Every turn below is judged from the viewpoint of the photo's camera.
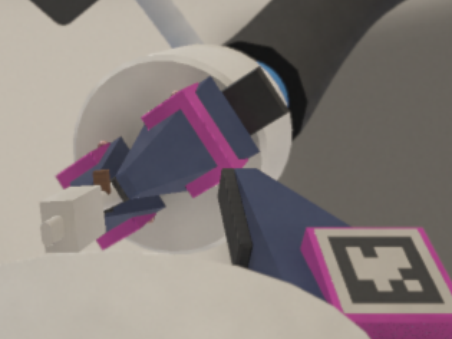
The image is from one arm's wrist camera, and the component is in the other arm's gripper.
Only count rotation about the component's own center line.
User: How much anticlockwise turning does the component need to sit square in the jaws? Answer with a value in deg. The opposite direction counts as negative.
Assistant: 27.3
